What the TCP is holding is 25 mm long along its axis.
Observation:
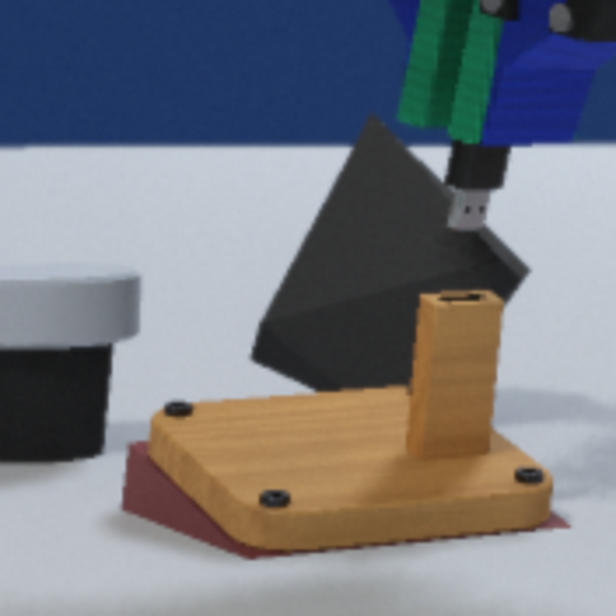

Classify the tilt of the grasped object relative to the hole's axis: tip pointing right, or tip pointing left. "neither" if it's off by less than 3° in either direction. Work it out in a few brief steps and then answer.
Tip at [465, 227]
10 mm back along its center line: [476, 169]
If it were straight, that would be at [471, 169]
The difference has a component of 5.7 px right
At about 5.96 px/mm, that's 5.7 / 5.96 = 1.0 mm
Its back end leans asin(1.0 / 10) = 6° that way, so its tip points left
So: left
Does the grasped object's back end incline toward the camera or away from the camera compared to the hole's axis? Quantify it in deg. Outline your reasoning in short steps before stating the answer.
If it were straight, the grasped object would be seen about 75° from end-on
It's seen about 80° from end-on
Its back end leans 80 - 75 = 5° away from the camera, so its tip points toward the camera
So: away, 5°
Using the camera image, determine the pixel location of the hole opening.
[462, 298]
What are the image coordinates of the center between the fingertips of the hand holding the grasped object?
[486, 131]
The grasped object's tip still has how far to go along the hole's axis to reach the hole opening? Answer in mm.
11.8 mm
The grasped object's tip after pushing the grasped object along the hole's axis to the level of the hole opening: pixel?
[458, 294]
